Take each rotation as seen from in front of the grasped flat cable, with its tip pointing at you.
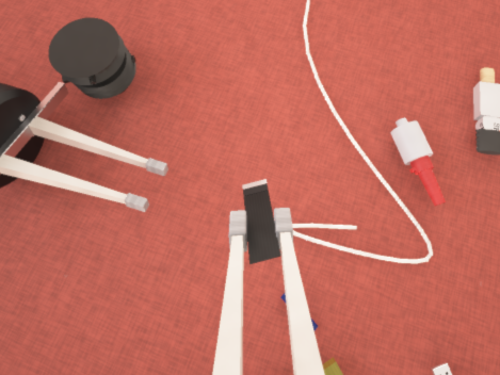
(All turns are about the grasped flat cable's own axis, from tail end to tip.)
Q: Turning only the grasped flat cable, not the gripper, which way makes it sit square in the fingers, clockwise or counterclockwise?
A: counterclockwise

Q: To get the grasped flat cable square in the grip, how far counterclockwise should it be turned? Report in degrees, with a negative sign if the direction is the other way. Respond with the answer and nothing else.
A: +11.0
